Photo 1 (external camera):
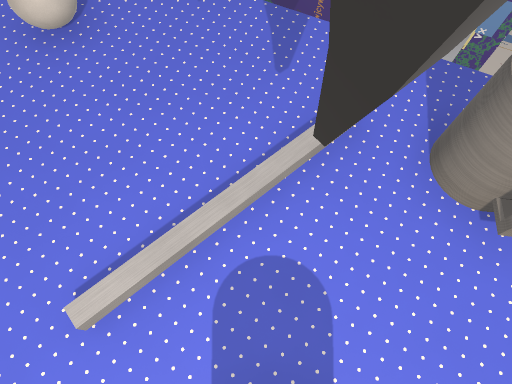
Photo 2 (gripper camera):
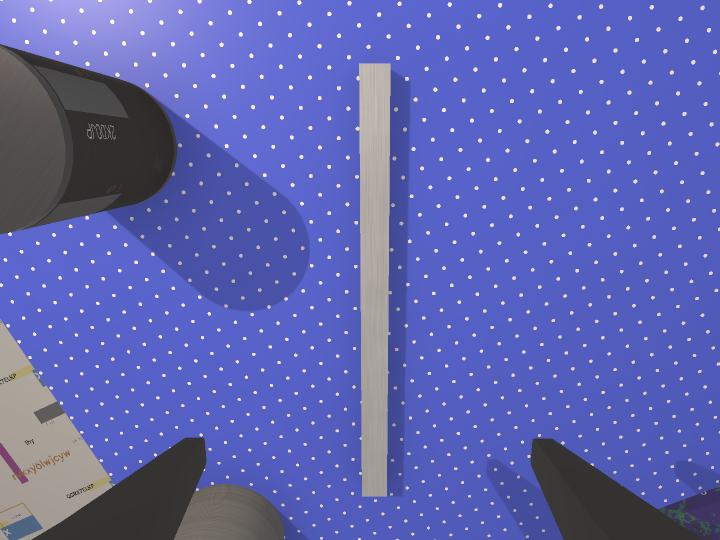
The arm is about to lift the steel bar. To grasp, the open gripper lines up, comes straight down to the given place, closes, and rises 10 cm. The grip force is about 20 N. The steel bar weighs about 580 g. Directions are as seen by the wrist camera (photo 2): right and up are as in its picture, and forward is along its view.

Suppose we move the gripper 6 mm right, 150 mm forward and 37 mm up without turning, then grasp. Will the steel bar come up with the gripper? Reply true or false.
true

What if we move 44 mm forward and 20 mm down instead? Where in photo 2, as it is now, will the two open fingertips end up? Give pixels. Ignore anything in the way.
(240, 457) and (492, 458)

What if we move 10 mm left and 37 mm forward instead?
(210, 414) and (472, 414)
